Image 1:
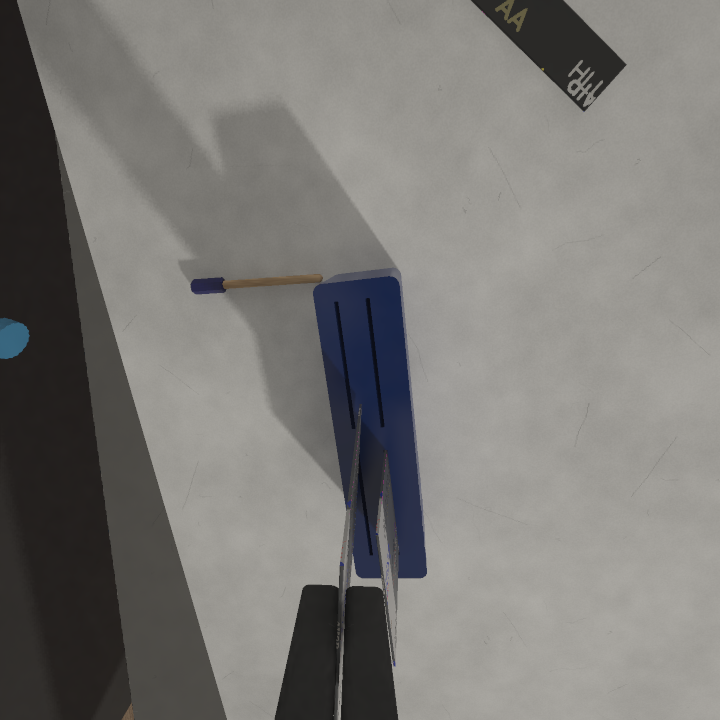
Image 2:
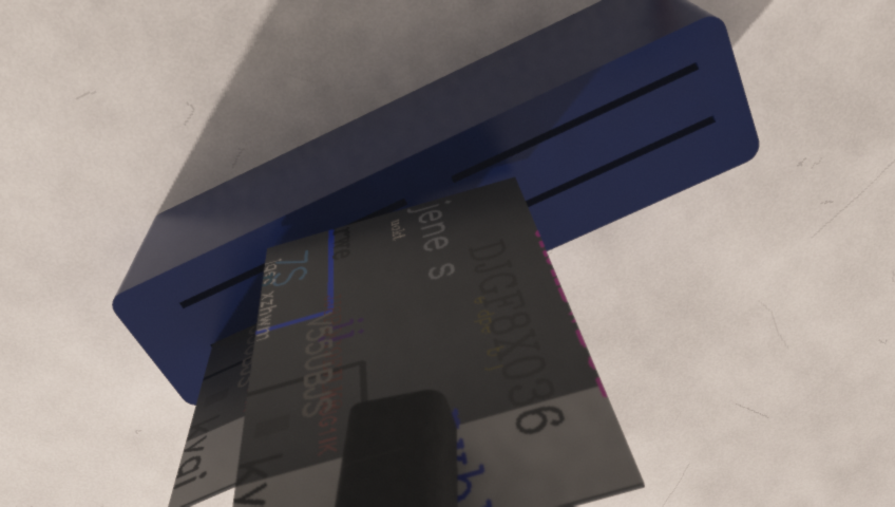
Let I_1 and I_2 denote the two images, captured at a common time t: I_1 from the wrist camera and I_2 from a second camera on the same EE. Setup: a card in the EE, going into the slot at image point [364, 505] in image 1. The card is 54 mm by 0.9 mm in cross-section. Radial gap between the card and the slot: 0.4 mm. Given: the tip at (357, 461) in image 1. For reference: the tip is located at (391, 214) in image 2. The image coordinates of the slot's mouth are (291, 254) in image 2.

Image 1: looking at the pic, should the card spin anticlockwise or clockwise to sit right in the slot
anticlockwise

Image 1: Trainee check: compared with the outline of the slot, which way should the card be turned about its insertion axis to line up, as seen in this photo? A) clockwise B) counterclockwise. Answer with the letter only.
B

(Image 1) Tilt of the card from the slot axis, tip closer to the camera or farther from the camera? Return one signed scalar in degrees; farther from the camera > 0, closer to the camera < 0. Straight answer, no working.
1

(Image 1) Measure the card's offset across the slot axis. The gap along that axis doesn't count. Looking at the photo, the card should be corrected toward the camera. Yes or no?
No

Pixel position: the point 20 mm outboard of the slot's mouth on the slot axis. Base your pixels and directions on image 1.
(359, 536)

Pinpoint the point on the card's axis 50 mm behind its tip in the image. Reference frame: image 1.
(349, 547)

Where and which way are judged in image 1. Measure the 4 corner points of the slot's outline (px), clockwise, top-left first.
(355, 452), (359, 452), (373, 554), (369, 554)

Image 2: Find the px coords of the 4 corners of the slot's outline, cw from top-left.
(181, 301), (401, 199), (404, 205), (185, 307)

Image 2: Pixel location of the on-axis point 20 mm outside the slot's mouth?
(284, 302)

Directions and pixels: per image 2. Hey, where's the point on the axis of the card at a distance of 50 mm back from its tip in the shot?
(409, 362)

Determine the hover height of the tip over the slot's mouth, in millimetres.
2 mm

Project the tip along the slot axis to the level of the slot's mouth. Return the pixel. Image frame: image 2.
(390, 209)

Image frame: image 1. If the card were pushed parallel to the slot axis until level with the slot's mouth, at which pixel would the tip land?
(358, 459)

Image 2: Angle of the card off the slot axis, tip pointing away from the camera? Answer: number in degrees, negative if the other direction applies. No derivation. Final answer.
-3
